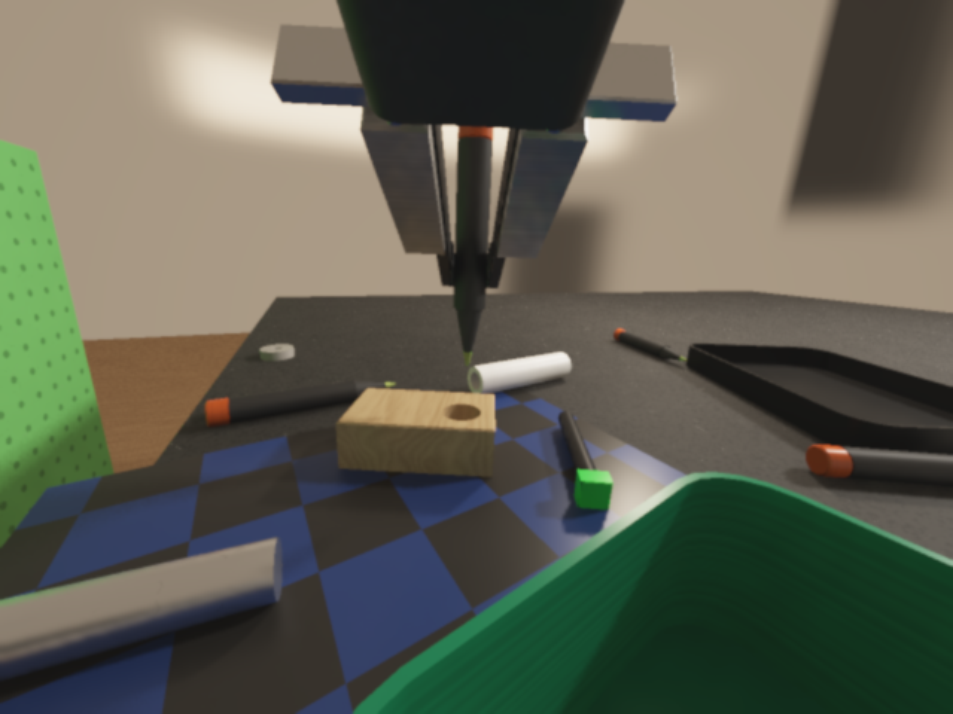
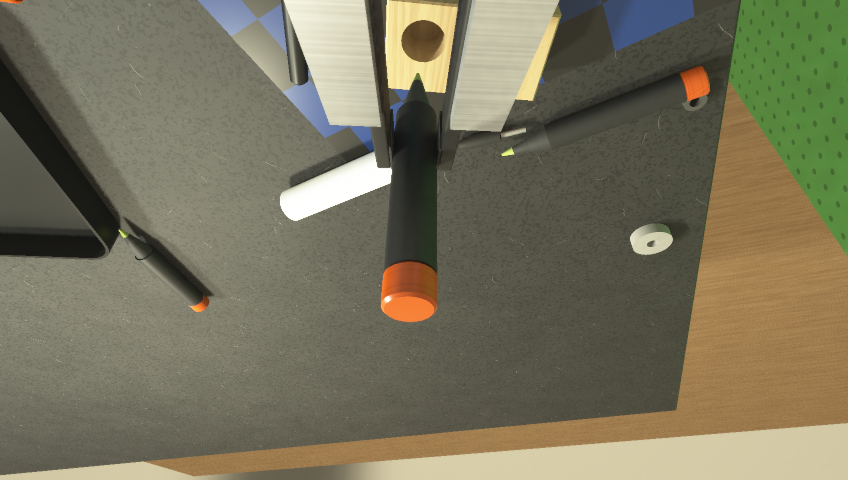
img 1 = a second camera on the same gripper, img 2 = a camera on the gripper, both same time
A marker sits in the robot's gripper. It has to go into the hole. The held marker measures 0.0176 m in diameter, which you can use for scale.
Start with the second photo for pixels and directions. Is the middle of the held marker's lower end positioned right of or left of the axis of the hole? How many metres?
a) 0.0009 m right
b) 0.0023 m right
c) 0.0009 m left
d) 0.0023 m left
d
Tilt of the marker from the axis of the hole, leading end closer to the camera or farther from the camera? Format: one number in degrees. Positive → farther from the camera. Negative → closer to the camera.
0
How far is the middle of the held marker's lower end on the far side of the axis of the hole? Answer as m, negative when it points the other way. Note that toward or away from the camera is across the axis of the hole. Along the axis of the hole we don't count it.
0.0005
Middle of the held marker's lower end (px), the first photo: (467, 365)
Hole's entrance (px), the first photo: (461, 411)
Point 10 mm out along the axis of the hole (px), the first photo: (462, 396)
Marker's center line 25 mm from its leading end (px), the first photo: (468, 322)
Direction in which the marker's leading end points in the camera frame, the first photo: [-0.04, 0.97, 0.25]
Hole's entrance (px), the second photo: (423, 41)
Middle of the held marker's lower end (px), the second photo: (417, 74)
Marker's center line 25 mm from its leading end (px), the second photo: (416, 106)
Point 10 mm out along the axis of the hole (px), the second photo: (423, 52)
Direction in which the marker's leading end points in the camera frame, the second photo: [0.01, -0.79, 0.62]
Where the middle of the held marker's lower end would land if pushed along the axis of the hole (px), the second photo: (418, 42)
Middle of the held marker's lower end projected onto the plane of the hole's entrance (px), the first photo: (465, 411)
